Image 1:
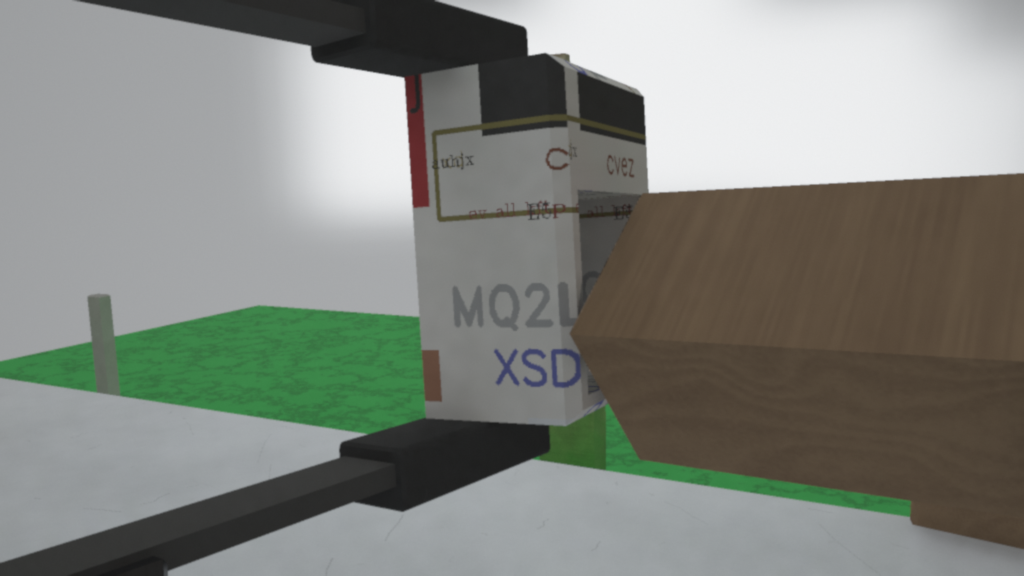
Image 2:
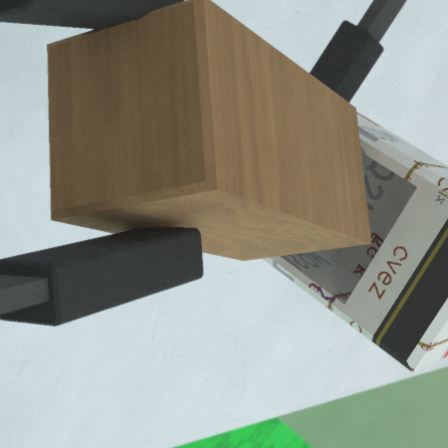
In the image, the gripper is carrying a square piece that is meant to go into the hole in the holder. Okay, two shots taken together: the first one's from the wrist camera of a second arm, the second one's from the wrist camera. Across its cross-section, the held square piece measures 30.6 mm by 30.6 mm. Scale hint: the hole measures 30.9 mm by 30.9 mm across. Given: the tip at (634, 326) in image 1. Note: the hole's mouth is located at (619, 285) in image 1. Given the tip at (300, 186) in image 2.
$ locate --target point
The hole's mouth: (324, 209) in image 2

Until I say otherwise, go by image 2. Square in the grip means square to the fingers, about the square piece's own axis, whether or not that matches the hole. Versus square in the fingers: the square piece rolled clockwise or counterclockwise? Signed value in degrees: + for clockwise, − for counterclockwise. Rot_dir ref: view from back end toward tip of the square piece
-8

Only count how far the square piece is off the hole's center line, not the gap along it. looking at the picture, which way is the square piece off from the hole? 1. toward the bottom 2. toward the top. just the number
2

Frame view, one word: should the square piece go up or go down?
down

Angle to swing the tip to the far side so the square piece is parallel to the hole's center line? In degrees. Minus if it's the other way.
-2

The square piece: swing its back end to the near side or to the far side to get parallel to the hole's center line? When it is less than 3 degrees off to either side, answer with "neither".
neither

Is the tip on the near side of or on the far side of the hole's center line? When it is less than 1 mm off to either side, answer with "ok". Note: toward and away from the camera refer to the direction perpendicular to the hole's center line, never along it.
Far side
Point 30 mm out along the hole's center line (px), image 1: (808, 280)
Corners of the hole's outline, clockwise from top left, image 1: (577, 189), (645, 194), (653, 364), (588, 395)
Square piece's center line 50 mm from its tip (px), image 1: (982, 344)
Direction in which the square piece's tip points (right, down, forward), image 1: [-0.81, -0.02, 0.59]
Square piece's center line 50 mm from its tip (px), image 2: (192, 140)
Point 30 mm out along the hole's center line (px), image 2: (262, 207)
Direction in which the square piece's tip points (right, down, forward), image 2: [0.51, 0.18, 0.84]
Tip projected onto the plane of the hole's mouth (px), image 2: (306, 187)
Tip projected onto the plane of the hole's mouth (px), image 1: (617, 326)

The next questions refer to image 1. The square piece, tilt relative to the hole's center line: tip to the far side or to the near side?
Far side

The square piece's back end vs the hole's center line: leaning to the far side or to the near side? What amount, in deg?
Near side, 8 degrees

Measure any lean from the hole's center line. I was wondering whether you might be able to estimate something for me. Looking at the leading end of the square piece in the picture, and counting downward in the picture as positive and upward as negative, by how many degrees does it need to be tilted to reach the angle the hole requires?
+3°

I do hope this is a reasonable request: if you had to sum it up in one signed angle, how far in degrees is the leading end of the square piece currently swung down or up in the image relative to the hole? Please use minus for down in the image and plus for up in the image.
+3°

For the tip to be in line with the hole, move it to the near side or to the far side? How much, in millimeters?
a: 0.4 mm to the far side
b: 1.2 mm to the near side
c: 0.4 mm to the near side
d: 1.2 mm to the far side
d

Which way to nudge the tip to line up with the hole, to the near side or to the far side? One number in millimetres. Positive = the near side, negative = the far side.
-1.2
